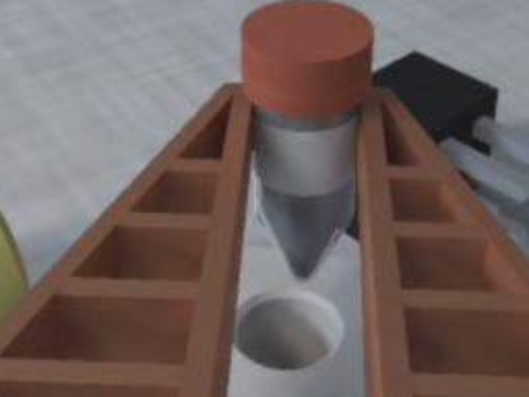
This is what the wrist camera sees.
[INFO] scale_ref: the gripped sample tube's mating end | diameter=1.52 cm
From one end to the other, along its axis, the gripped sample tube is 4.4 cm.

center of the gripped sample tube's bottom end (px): [302, 275]
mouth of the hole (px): [286, 327]
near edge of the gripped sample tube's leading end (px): [302, 283]
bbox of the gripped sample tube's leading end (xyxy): [291, 267, 314, 283]
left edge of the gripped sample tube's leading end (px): [291, 275]
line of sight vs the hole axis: 45°
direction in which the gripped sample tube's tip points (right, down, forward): [-0.01, 0.85, 0.53]
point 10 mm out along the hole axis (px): [287, 280]

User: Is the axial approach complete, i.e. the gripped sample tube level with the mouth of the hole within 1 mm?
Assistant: no
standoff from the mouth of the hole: 9 mm
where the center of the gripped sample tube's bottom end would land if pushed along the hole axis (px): [302, 315]
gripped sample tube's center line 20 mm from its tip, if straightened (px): [304, 173]

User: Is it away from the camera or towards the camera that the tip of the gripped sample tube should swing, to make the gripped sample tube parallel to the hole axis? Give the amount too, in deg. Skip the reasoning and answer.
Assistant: 0°

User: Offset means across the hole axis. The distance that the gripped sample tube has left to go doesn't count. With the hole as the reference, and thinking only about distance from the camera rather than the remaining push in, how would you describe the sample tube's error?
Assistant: Further from the camera than the target

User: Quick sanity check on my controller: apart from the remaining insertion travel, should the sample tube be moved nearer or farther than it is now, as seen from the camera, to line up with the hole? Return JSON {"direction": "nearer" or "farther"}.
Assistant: {"direction": "nearer"}
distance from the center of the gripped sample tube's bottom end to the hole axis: 4 mm
